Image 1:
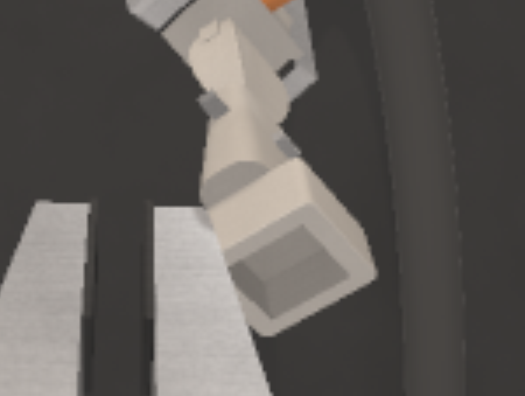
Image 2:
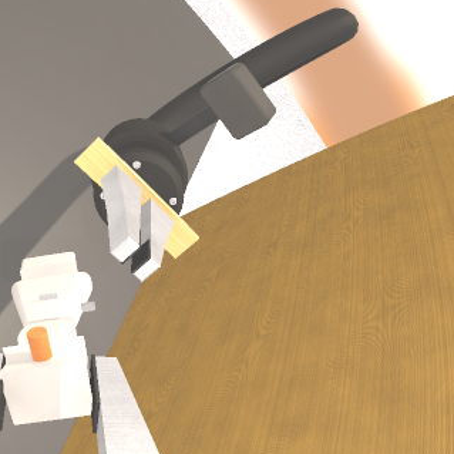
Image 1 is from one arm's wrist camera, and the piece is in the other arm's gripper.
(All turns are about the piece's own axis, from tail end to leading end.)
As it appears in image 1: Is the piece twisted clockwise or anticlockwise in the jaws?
Clockwise
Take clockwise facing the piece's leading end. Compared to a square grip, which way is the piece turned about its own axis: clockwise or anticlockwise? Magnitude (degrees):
Clockwise, 12°
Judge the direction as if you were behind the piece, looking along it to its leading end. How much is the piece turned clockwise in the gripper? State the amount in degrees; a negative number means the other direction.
-12
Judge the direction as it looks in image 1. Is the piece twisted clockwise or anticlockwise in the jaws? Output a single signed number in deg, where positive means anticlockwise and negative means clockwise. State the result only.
-12
